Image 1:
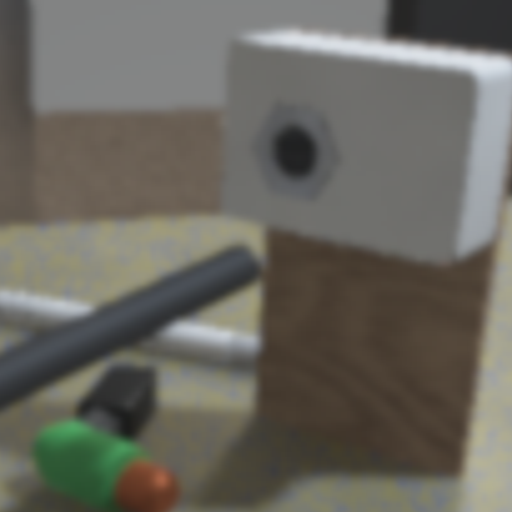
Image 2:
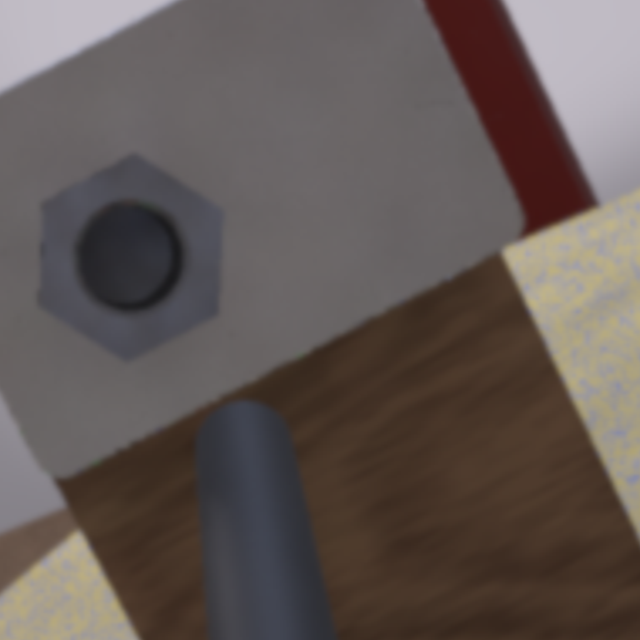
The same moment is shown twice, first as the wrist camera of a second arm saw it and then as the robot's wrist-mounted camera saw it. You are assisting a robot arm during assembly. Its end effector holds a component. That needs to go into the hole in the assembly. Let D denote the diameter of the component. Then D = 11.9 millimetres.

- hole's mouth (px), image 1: [293, 153]
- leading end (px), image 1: [243, 265]
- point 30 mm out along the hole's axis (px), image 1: [230, 171]
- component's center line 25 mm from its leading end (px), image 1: [176, 297]
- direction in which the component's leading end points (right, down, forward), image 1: [0.66, -0.40, 0.63]
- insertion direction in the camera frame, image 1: [0.55, -0.33, 0.77]
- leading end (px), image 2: [243, 448]
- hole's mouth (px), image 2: [131, 258]
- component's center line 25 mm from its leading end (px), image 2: [253, 515]
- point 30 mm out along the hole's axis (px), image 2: [146, 265]
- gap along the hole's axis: 22.6 mm
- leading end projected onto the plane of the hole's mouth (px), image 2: [225, 428]
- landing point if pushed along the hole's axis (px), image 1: [288, 246]

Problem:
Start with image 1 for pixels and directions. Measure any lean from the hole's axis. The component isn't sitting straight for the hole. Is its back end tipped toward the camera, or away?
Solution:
Away

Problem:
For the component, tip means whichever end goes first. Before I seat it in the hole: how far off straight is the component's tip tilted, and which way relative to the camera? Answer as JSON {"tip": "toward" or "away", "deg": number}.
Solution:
{"tip": "toward", "deg": 11}

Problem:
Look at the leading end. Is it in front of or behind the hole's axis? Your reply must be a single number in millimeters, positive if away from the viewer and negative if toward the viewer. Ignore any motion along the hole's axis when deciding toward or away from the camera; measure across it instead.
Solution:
10.6

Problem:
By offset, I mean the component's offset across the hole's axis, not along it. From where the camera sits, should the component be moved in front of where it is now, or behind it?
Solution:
in front

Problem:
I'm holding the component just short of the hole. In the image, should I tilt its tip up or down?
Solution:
Down

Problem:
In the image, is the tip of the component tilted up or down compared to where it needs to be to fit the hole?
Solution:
up

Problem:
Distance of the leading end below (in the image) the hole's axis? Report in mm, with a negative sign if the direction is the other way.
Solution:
23.1

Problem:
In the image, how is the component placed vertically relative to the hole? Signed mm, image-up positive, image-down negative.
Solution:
-23.1 mm

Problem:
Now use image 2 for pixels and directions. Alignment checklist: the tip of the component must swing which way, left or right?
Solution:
left

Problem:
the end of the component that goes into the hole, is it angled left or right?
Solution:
right
